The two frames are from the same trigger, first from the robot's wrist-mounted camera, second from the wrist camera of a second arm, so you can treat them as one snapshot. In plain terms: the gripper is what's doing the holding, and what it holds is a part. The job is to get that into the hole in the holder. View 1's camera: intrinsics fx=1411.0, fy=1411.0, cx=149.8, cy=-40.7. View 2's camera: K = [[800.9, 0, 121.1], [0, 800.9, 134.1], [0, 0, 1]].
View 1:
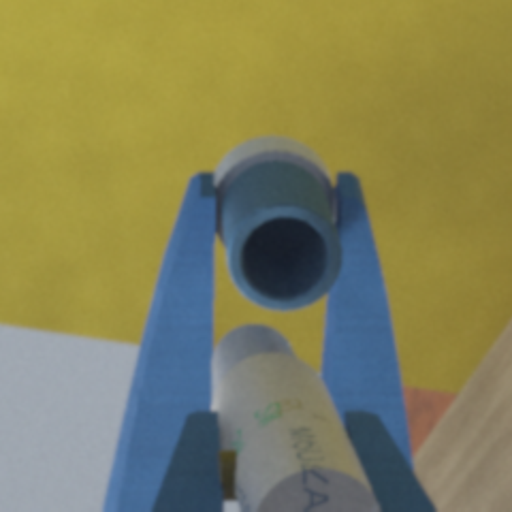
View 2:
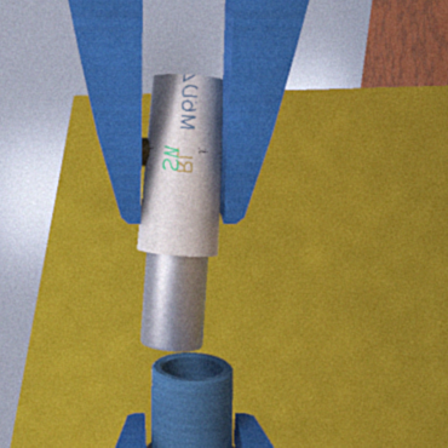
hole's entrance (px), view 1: (285, 258)
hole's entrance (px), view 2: (192, 366)
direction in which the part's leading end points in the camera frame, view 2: [-0.07, 1.00, -0.04]
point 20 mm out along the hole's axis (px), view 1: (299, 326)
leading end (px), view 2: (171, 344)
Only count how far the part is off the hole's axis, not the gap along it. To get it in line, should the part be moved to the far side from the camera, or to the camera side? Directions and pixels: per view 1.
To the camera side, 10 mm.
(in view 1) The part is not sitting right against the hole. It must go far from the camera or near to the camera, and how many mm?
Near to the camera, by 10 mm.
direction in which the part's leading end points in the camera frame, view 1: [-0.06, -0.06, 1.00]
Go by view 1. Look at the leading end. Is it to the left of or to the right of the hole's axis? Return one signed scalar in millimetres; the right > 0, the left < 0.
-6
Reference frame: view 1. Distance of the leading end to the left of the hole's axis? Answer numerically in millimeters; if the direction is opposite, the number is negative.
6
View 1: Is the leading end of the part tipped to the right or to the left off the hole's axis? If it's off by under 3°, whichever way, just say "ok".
left
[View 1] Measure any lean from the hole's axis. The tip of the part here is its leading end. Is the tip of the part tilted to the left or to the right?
The tip is tilted to the left.
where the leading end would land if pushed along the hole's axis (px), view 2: (171, 389)
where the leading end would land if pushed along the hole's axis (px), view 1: (248, 335)
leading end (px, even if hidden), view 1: (252, 363)
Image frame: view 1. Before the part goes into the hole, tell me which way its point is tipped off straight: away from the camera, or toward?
Away
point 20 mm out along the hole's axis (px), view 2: (193, 262)
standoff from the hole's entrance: 8 mm
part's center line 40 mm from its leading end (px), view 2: (186, 115)
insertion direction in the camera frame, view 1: [0.01, -0.19, 0.98]
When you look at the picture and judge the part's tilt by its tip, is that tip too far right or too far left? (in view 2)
The tip is too far left.
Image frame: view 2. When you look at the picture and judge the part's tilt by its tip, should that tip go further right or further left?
The tip should go further right.
